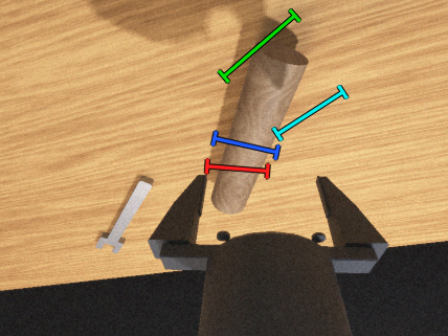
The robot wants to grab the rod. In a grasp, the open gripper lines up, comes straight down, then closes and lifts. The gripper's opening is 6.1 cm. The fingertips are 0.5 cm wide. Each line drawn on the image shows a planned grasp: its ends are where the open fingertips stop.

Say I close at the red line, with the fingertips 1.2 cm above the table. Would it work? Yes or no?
Yes
